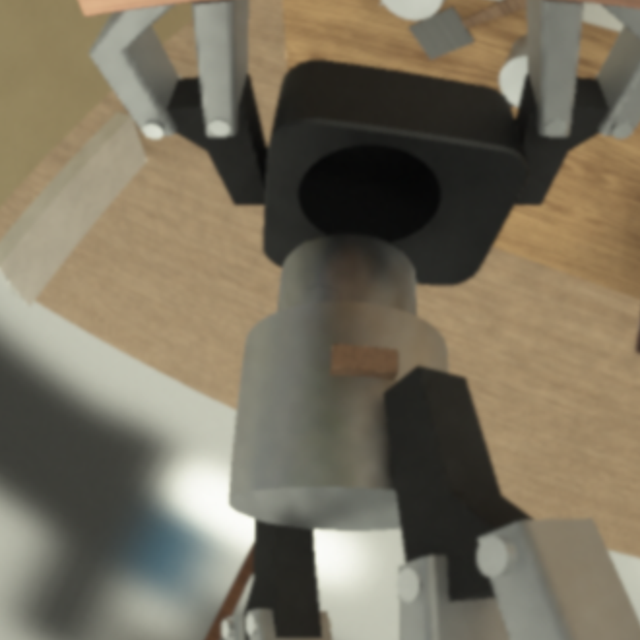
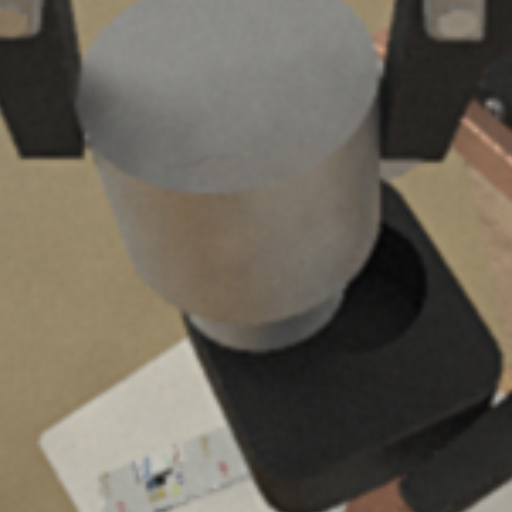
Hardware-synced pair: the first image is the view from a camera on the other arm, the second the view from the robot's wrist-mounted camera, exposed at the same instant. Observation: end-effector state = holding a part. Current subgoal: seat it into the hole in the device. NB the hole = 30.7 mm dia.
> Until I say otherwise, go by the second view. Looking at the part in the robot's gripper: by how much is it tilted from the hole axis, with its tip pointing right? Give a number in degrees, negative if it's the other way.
0.8
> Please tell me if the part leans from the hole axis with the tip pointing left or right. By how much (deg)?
Right, 0.8°
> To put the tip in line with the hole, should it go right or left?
Right
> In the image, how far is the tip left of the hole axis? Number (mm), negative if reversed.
15
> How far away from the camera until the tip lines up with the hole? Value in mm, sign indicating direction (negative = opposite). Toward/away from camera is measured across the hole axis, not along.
4
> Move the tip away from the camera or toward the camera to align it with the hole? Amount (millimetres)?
Away, 4 mm
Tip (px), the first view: [348, 273]
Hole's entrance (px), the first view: [369, 199]
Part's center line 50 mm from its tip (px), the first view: [342, 498]
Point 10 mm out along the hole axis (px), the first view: [369, 234]
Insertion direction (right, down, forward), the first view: [-0.02, -0.78, 0.62]
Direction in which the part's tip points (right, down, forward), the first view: [-0.01, -0.79, 0.61]
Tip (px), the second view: [262, 279]
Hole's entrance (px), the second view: [345, 281]
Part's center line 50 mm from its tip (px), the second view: [227, 85]
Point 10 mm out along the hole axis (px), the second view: [345, 252]
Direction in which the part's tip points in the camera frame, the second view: [0.14, 0.56, 0.81]
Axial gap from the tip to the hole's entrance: 9 mm
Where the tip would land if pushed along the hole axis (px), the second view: [266, 304]
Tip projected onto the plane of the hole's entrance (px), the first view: [349, 242]
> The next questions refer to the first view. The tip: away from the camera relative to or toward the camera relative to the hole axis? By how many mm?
Away, 15 mm
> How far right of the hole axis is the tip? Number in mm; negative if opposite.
-4
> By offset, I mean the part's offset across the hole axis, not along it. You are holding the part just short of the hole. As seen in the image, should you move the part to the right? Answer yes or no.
Yes
